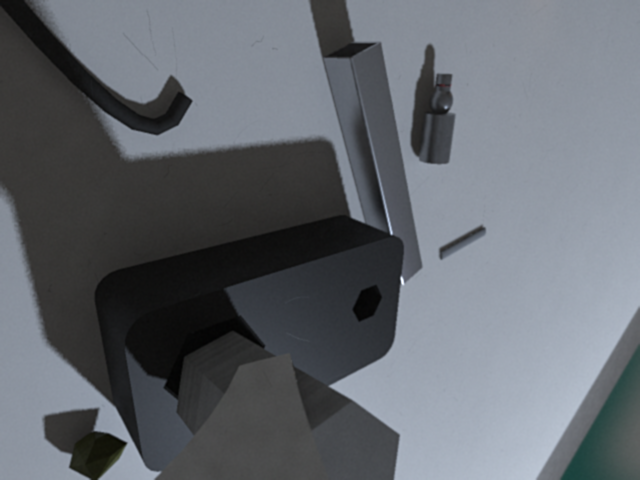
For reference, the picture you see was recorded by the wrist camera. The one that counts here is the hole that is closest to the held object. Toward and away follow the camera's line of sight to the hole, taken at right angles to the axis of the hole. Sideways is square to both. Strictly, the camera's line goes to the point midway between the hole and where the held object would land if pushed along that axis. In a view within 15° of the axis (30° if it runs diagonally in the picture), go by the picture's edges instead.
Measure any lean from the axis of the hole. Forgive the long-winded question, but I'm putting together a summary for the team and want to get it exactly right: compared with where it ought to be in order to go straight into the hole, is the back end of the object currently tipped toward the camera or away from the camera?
Toward
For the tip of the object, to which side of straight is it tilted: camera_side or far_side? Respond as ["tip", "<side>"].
["tip", "far_side"]
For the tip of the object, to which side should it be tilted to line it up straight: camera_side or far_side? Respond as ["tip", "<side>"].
["tip", "camera_side"]
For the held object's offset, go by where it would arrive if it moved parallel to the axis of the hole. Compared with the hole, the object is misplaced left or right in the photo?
Left
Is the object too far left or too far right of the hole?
left
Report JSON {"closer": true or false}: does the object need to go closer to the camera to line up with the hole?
{"closer": false}
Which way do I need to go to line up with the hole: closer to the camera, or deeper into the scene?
Deeper into the scene.
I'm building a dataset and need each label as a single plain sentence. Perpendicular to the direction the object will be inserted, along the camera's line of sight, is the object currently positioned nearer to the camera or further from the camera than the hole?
It is positioned nearer to the camera.
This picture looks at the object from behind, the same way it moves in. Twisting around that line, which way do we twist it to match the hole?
Clockwise.
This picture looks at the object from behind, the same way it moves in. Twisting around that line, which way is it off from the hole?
Counterclockwise.
